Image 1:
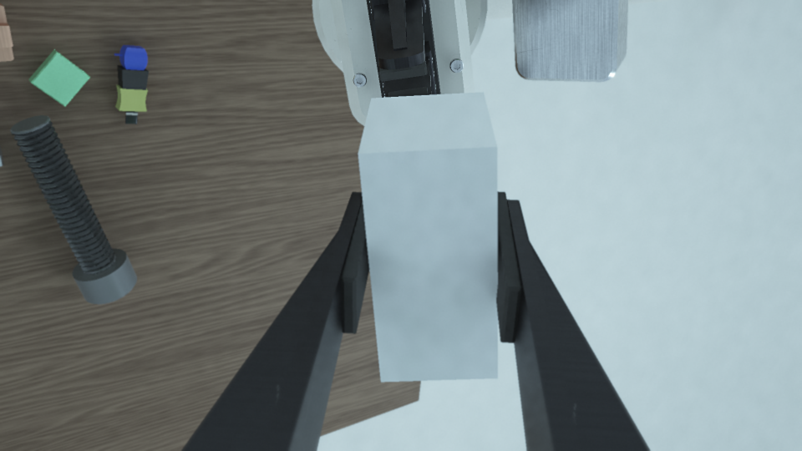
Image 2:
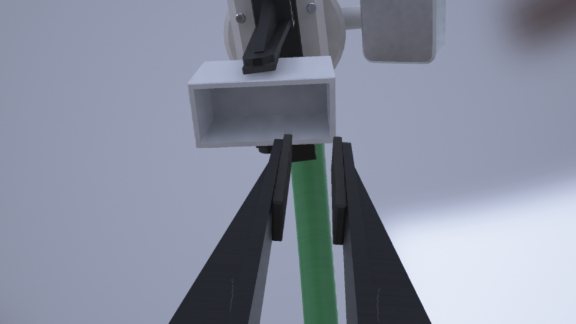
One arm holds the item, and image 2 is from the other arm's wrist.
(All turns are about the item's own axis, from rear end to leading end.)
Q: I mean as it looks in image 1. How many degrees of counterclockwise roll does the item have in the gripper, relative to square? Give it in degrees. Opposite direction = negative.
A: 5

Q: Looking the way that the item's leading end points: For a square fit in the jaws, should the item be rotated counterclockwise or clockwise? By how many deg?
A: clockwise, 5°

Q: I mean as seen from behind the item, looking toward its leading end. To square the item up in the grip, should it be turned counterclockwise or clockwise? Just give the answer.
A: clockwise
